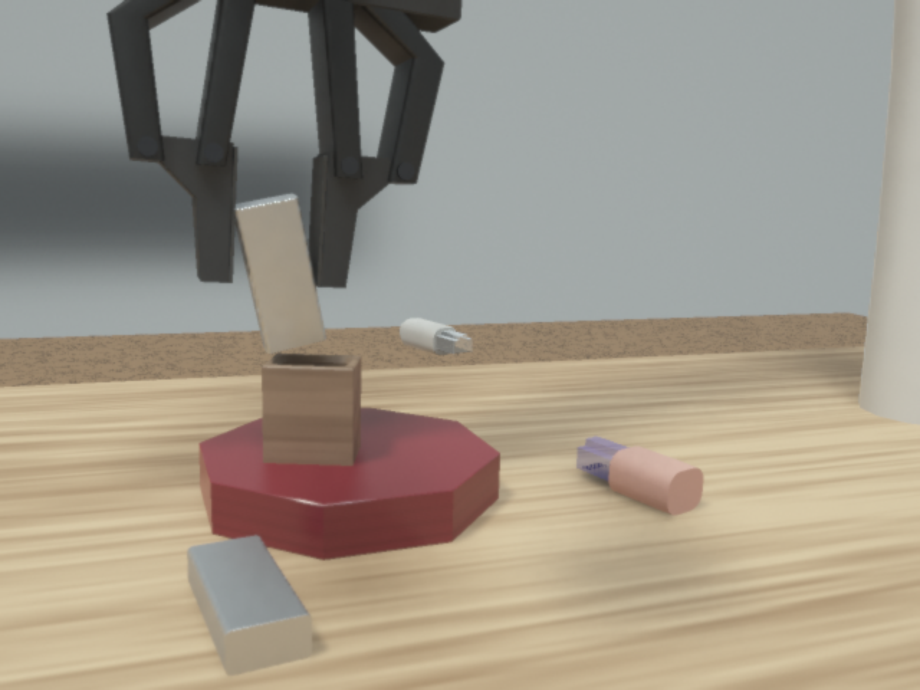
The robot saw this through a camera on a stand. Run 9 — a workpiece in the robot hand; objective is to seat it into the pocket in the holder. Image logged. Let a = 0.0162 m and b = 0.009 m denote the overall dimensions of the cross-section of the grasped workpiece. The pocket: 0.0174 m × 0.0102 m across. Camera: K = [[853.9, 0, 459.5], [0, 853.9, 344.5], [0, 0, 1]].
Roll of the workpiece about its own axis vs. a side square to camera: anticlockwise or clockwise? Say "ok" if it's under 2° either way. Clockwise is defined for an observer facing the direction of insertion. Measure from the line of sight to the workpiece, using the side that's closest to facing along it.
Anticlockwise
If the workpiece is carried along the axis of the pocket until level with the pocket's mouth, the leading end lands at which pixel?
[295, 357]
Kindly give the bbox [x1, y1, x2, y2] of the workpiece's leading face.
[262, 330, 327, 354]
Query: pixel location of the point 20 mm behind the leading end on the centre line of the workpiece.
[279, 271]
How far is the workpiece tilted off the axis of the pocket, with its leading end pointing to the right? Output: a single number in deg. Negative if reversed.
11
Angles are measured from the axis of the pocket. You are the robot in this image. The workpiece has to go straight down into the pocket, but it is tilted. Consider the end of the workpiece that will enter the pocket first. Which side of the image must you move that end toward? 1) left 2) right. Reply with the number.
1
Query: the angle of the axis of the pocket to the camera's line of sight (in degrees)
77
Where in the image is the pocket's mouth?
[313, 360]
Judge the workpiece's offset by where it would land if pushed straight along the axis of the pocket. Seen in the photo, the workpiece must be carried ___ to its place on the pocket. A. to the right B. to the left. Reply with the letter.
A
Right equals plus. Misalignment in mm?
-5 mm
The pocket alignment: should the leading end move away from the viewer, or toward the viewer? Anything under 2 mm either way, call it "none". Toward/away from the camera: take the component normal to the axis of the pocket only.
Toward
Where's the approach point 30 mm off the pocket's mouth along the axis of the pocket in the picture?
[312, 248]
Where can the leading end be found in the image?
[294, 342]
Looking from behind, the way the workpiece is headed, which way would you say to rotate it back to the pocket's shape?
Clockwise.
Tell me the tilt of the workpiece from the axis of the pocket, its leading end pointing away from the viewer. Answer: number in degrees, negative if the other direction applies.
7
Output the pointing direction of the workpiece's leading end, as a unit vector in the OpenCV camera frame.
[0.13, 0.93, 0.35]
